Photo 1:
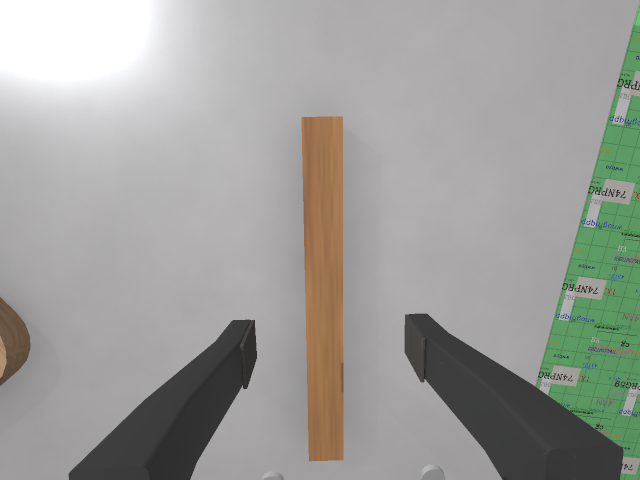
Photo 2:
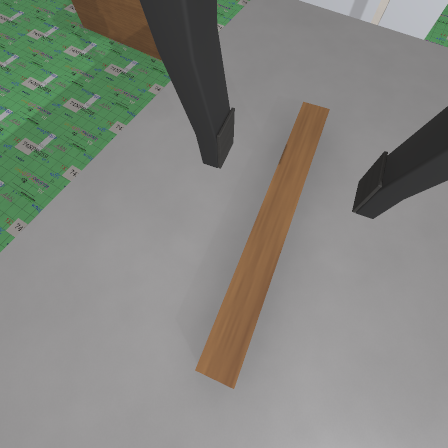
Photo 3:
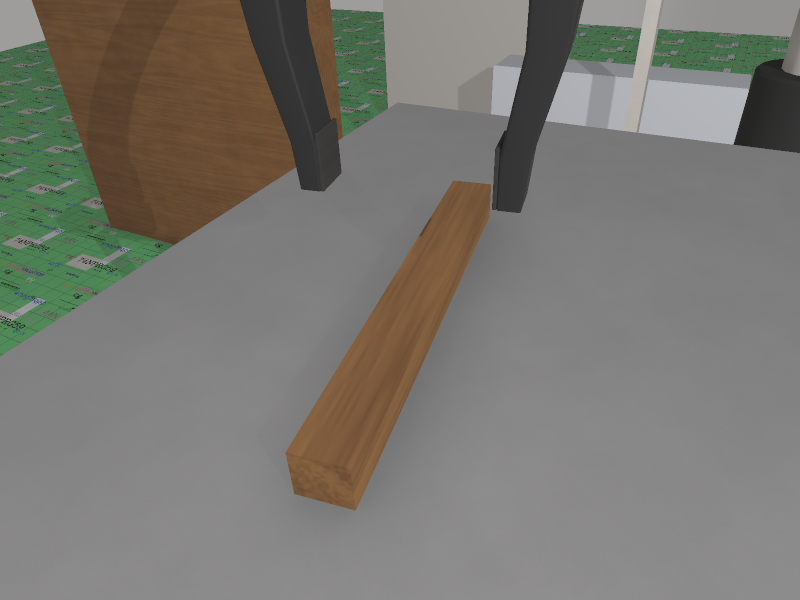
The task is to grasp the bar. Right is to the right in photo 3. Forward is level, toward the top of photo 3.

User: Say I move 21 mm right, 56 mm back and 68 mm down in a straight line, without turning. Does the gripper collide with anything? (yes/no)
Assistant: yes
